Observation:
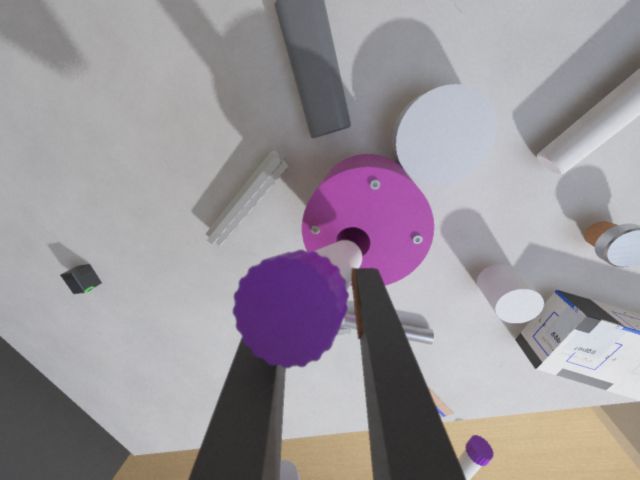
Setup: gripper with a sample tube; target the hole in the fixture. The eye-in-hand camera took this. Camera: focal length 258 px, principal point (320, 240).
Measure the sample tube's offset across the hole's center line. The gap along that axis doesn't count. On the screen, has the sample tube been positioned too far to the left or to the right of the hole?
It has been positioned too far to the left.
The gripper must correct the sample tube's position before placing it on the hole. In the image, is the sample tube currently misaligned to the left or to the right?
To the left
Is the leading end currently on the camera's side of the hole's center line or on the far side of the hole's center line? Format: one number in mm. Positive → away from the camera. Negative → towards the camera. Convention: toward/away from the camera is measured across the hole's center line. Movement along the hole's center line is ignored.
3.1
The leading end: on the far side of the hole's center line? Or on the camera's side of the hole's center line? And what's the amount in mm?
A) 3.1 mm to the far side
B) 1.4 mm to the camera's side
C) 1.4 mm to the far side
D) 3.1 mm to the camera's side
A
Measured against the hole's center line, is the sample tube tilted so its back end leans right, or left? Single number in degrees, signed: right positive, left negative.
-6
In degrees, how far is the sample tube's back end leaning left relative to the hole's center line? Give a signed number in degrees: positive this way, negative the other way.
6
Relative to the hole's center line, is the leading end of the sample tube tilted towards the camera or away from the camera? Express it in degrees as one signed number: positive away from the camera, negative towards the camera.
21
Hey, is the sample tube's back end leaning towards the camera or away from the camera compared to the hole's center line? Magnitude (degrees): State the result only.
21° towards
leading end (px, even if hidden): (345, 257)
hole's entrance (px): (352, 243)
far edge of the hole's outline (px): (350, 258)
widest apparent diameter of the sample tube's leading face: 31 px
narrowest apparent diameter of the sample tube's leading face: 30 px
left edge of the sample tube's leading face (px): (330, 254)
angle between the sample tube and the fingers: 44°
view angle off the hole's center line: 25°
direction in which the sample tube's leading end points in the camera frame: [0.23, -0.06, 0.97]
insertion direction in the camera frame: [0.15, -0.41, 0.90]
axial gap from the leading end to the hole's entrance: 10.8 mm
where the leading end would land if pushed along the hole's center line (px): (346, 247)
